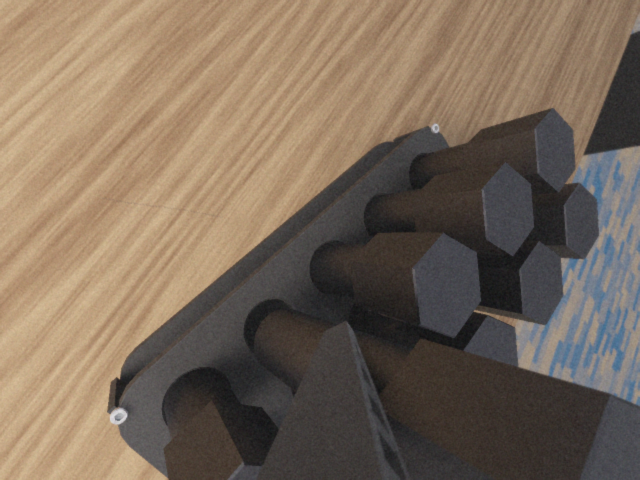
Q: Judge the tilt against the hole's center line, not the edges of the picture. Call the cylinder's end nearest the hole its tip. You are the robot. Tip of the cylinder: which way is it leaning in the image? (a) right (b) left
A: b

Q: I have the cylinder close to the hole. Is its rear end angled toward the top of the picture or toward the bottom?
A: Top

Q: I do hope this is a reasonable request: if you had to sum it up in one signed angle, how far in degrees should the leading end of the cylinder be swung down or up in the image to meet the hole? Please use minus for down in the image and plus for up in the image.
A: +2°

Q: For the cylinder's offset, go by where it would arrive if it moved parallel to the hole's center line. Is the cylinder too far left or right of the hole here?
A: left

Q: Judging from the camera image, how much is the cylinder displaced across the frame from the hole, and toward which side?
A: 3.0 mm toward the left

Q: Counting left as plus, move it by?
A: -3.0 mm
